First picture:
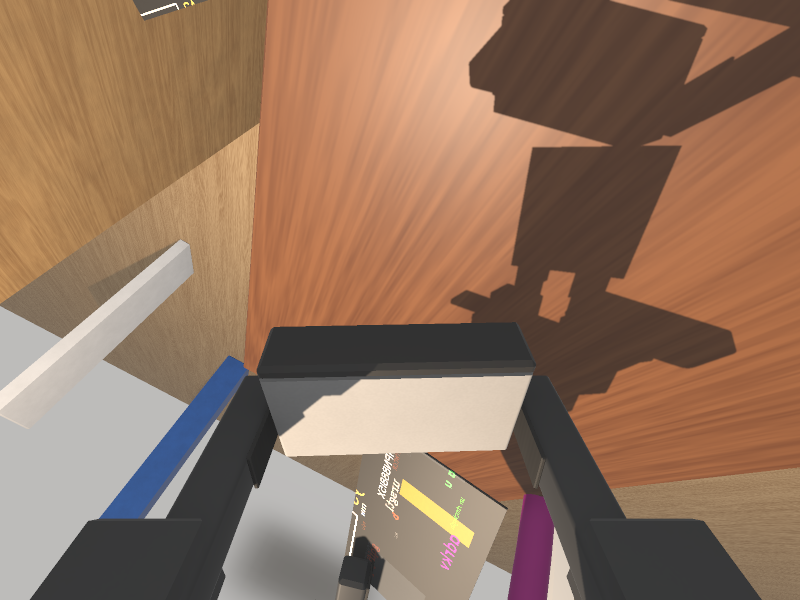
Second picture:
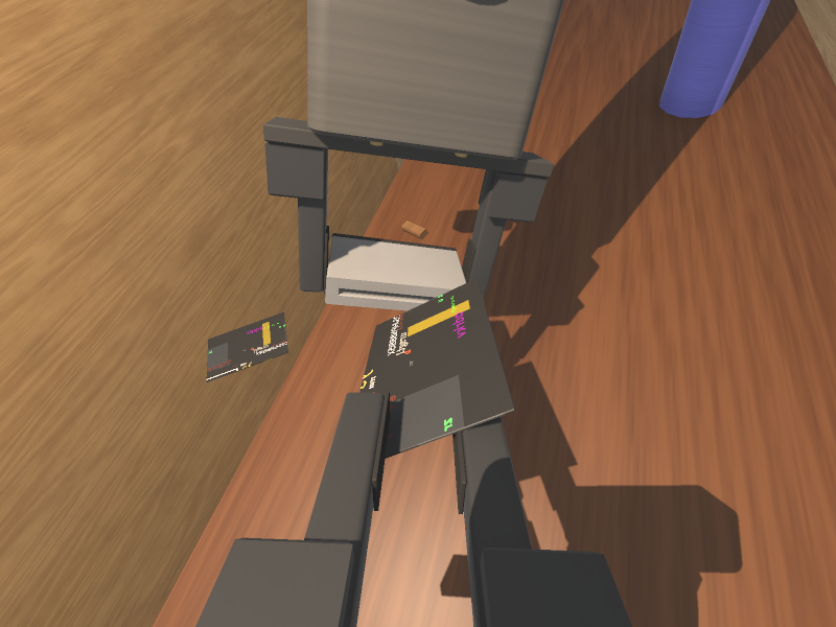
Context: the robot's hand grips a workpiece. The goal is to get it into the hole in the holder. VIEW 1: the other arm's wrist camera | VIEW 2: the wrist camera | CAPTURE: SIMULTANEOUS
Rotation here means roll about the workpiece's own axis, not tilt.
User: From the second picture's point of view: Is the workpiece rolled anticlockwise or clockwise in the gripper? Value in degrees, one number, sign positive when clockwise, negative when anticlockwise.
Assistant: -29
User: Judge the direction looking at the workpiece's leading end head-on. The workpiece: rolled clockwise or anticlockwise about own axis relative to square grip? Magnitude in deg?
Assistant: clockwise, 29°
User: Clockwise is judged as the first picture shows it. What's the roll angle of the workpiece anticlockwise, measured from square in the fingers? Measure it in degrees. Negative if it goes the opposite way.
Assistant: -29
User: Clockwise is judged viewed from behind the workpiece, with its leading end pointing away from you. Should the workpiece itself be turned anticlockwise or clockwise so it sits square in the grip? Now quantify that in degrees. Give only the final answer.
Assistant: clockwise, 29°
